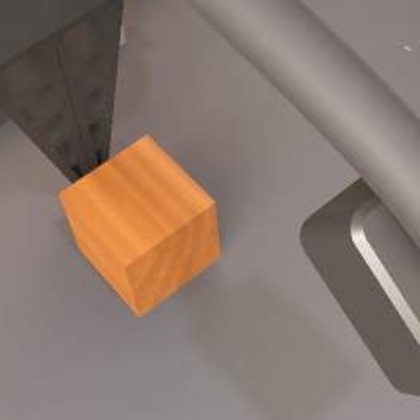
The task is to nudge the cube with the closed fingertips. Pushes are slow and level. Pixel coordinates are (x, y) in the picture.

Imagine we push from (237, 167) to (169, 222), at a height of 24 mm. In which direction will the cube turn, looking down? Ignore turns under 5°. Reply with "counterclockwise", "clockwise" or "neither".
clockwise

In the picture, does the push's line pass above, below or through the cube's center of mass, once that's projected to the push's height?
Below it

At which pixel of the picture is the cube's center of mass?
(143, 227)
